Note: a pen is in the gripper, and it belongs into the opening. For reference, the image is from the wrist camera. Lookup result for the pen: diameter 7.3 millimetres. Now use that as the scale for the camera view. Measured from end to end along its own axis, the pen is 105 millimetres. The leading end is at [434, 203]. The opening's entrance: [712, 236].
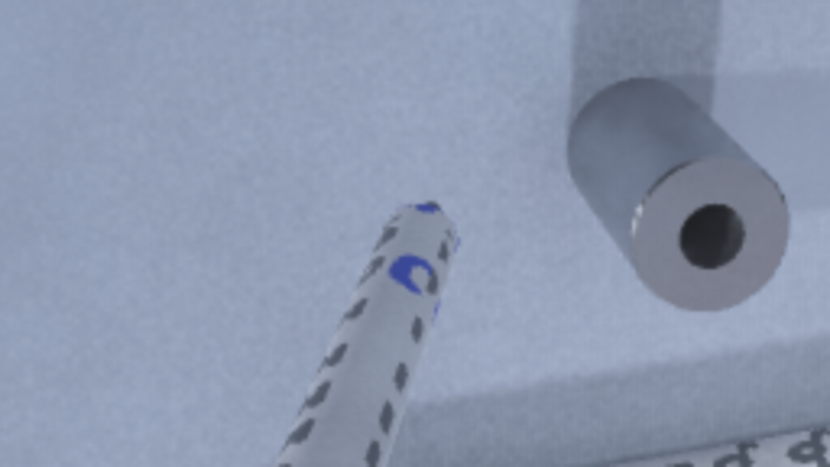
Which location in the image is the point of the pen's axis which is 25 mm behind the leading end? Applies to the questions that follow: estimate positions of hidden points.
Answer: [399, 294]

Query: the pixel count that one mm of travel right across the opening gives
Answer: 8.5

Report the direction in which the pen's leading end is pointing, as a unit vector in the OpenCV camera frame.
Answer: [0.27, -0.40, 0.87]

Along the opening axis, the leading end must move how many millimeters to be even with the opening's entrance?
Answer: 10.3 mm

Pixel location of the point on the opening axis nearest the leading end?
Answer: [741, 271]

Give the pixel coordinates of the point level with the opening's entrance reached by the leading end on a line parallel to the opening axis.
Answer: [418, 170]

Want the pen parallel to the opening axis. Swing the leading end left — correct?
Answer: Yes

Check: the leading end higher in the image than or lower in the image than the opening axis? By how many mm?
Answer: 7.0 mm higher

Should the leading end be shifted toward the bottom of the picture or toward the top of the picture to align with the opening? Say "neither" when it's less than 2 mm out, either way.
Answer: Down
